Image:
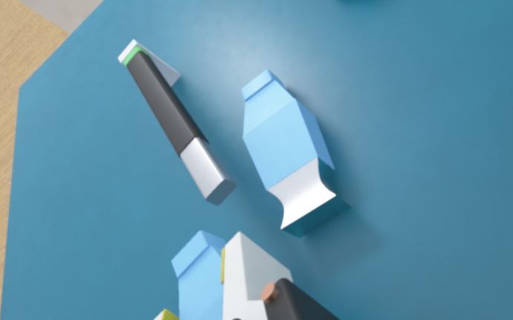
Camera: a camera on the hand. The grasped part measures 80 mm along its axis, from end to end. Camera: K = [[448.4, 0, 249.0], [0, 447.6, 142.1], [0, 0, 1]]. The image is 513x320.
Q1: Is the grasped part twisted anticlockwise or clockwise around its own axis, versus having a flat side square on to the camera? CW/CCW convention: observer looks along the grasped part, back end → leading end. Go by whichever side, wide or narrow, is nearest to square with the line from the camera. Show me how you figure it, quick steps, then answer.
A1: Across its leading end, its midline runs from [183, 265] to [212, 234]
Square to the camera, that would run from [176, 260] to [218, 240]
So it's rolled about 32° anticlockwise
So: anticlockwise

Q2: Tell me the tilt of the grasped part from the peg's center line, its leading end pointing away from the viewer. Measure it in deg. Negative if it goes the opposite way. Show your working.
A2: If it were straight, the grasped part would be seen about 53° from end-on
It's seen about 52° from end-on
Its back end leans 53 - 52 = 1° toward the viewer, so its leading end points away from the viewer
So: 1

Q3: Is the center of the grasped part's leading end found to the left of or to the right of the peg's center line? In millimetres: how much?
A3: left, 19.0 mm

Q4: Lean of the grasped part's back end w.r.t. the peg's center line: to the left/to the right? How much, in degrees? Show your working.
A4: Leading end at [198, 250]
20 mm back along its center line: [216, 290]
If it were straight, that would be at [218, 290]
The difference has a component of 2.1 px to the left
At about 2.85 px/mm, that's 2.1 / 2.85 = 0.7 mm
Its back end leans asin(0.7 / 20) = 2° that way, so its leading end points to the right
So: left, 2 degrees

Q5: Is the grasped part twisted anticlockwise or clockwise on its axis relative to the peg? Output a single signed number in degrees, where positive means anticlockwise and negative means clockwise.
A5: 2

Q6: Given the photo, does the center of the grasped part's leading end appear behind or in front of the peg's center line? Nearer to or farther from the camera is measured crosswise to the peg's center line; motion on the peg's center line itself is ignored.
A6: behind

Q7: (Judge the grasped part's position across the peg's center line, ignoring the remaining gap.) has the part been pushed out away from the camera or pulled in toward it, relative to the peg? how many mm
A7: pushed out away from the camera, 9.0 mm
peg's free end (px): [221, 192]
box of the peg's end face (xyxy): [204, 177, 238, 206]
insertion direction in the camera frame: [-0.44, -0.55, 0.71]
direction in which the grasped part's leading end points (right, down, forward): [-0.41, -0.56, 0.72]
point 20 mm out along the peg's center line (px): [242, 226]
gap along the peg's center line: 11.9 mm
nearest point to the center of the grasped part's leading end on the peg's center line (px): [233, 212]
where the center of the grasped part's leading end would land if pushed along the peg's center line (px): [187, 229]
